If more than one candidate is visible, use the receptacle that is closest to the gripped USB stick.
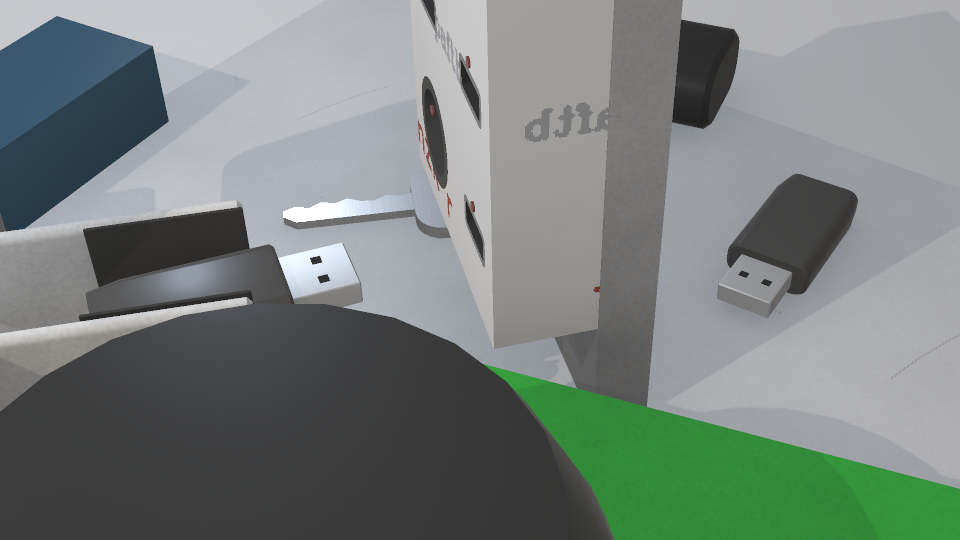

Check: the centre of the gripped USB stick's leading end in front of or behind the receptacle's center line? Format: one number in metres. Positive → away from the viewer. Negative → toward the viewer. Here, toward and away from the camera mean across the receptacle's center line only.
-0.004

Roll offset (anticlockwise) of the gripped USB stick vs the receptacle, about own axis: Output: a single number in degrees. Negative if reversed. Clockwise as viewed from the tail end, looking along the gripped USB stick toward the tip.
-0.2

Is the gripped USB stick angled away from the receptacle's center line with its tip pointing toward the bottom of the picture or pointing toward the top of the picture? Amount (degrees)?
Up, 3.6°

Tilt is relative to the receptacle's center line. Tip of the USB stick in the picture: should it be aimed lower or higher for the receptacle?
lower

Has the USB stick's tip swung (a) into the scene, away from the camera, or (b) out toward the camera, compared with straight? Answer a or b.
a

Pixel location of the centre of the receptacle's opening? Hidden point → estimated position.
[474, 230]

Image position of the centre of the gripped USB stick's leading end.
[353, 271]

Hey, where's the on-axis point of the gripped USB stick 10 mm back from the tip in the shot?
[297, 285]

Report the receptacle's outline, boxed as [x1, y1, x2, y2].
[465, 198, 483, 262]

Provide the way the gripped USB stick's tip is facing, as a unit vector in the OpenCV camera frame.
[0.94, -0.24, 0.24]

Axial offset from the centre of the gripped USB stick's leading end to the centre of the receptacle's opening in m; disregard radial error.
0.023 m

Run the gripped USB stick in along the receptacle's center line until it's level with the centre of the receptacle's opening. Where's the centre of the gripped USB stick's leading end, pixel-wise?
[481, 248]
